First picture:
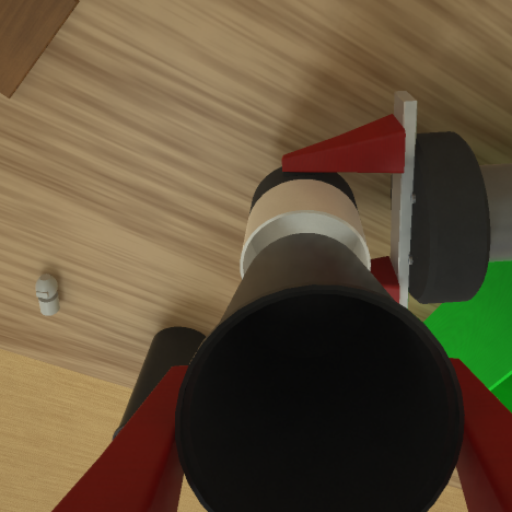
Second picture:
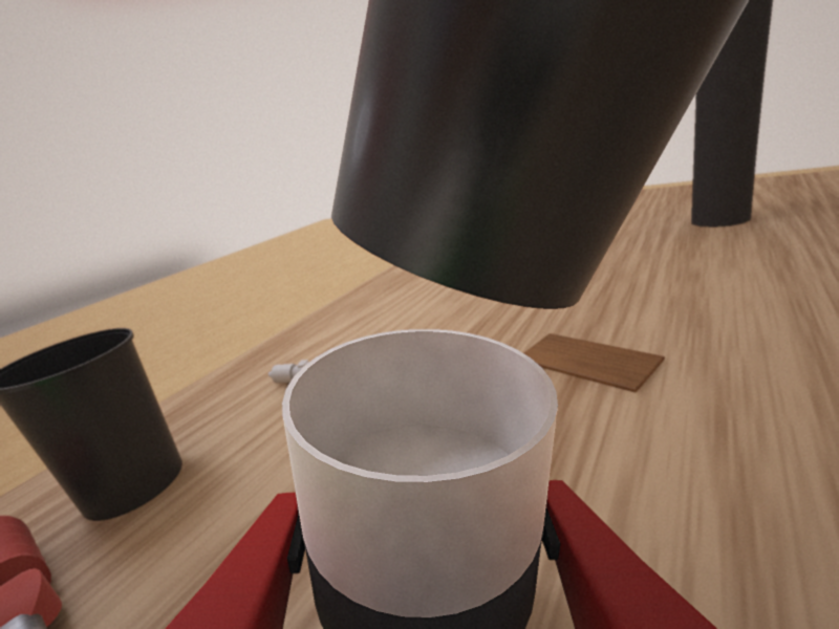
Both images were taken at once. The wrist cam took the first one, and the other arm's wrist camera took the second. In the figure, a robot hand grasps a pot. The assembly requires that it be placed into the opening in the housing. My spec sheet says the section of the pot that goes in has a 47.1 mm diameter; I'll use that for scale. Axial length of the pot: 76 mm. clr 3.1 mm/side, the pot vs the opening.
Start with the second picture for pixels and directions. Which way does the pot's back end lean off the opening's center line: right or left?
right
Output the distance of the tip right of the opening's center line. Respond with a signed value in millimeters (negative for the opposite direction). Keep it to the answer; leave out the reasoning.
8
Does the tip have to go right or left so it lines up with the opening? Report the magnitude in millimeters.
8 mm left
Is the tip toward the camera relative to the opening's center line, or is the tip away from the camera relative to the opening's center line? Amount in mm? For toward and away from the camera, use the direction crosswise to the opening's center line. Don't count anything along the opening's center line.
0 mm
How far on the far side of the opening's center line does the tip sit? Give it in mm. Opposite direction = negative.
0
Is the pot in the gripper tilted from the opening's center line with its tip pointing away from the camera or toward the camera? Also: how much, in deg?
0.7° away
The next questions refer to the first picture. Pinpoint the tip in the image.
(306, 296)
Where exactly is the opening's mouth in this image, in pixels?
(305, 268)
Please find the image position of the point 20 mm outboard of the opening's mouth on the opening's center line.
(306, 297)
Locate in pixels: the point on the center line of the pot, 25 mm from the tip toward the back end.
(309, 323)
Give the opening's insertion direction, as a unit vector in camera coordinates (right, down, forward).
[-0.01, -0.40, 0.91]
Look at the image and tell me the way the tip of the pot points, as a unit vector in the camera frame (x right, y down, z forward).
[-0.03, -0.09, 1.00]
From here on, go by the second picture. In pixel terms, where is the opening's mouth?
(419, 384)
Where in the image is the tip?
(457, 248)
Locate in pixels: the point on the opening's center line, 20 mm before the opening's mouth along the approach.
(417, 295)
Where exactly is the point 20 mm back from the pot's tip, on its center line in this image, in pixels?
(496, 137)
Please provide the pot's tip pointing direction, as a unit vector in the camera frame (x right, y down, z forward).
[-0.30, 0.87, 0.39]
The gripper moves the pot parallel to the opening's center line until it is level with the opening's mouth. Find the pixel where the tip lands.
(455, 383)
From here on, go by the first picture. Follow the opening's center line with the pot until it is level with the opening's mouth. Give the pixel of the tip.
(304, 253)
